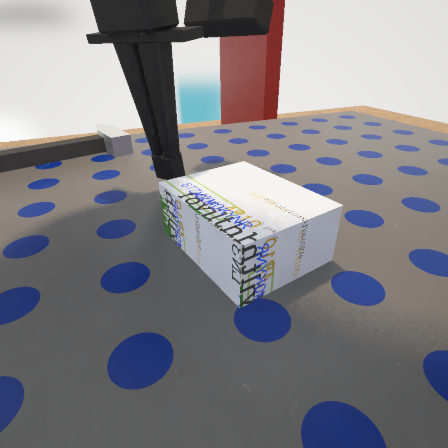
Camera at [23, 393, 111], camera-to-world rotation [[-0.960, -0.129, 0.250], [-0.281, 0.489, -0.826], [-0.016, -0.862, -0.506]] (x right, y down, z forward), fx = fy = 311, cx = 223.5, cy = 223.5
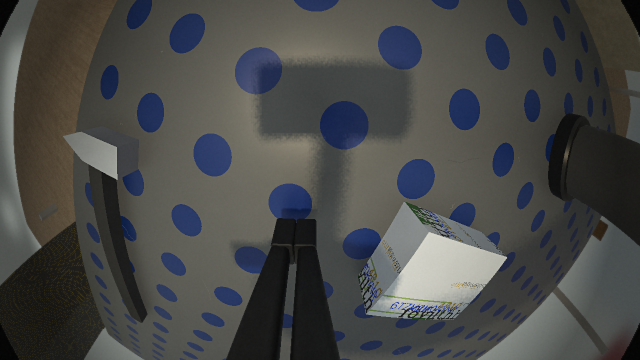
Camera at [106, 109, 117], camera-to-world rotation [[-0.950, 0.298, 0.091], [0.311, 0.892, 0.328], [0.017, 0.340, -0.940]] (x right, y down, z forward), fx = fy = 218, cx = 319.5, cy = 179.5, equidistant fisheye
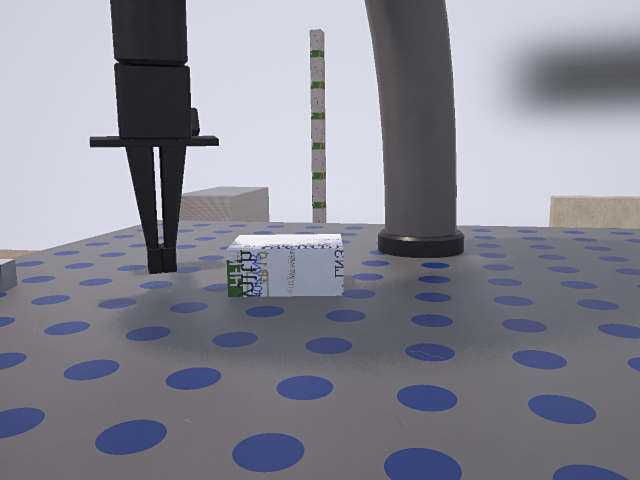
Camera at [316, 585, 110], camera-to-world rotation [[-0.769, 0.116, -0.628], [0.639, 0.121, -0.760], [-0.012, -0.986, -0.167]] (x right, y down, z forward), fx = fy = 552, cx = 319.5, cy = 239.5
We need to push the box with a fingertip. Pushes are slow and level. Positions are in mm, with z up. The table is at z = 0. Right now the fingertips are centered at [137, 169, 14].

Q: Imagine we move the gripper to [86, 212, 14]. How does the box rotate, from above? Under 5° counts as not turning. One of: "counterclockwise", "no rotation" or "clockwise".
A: no rotation

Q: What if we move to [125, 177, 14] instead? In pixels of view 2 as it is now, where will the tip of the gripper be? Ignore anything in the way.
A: [323, 234]

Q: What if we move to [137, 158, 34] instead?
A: [285, 234]
